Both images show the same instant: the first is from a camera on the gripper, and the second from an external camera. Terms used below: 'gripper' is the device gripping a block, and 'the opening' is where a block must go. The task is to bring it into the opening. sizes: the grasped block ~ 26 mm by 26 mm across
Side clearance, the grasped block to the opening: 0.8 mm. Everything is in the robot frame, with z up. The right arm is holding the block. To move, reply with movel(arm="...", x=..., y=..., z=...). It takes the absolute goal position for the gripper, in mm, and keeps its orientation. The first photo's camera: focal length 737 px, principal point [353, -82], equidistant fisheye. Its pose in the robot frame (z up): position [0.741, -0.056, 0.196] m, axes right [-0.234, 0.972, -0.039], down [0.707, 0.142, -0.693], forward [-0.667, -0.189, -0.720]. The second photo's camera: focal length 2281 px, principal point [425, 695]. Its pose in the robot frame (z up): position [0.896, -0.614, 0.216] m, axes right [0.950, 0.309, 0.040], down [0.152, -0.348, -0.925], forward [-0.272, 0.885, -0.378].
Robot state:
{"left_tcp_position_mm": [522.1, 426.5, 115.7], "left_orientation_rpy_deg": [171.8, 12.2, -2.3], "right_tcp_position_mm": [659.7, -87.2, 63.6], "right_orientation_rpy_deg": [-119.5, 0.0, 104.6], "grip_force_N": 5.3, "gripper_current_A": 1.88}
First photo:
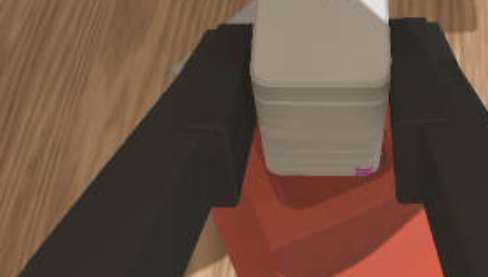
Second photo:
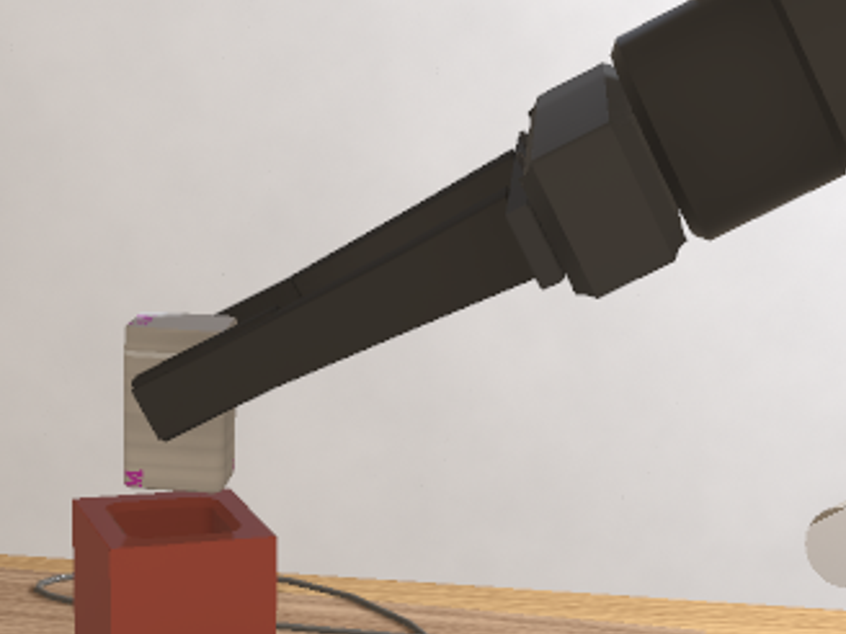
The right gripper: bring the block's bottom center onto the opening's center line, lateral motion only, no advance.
movel(arm="right", x=658.6, y=-89.0, z=63.6)

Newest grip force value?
5.3 N
